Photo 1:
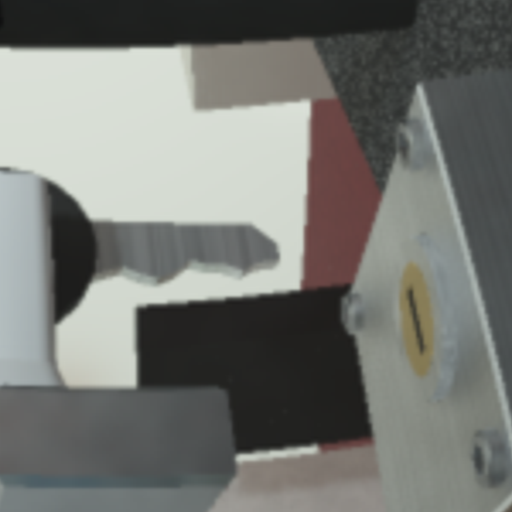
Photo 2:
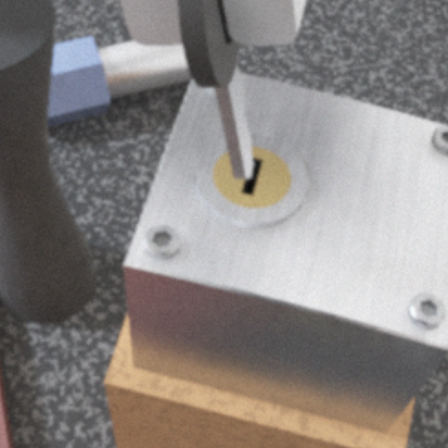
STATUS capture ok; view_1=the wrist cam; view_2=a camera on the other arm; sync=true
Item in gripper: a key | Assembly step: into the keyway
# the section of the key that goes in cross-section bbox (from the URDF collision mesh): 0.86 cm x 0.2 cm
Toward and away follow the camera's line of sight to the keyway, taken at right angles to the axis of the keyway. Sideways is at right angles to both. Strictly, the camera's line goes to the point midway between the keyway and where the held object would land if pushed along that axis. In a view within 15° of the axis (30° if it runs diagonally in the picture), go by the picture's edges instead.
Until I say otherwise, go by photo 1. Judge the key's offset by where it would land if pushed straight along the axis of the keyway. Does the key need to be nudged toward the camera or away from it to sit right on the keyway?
Toward it
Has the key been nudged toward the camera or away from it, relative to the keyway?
Away from it
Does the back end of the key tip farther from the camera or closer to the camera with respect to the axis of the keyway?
closer
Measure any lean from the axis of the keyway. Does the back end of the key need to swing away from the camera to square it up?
Yes
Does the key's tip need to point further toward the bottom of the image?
No
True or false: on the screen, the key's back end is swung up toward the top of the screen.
True
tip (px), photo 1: (276, 255)
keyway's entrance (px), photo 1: (416, 319)
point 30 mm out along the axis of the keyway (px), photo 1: (172, 348)
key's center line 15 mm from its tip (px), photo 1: (160, 254)
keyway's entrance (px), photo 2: (252, 176)
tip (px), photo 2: (245, 170)
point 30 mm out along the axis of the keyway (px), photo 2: (269, 60)
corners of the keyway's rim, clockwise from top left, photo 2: (251, 157), (263, 160), (253, 196), (240, 193)
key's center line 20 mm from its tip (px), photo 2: (228, 80)
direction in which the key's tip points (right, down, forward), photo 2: [0.19, 0.38, 0.90]
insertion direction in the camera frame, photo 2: [-0.01, 0.34, 0.94]
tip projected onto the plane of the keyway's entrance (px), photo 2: (238, 225)
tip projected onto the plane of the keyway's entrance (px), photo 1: (398, 240)
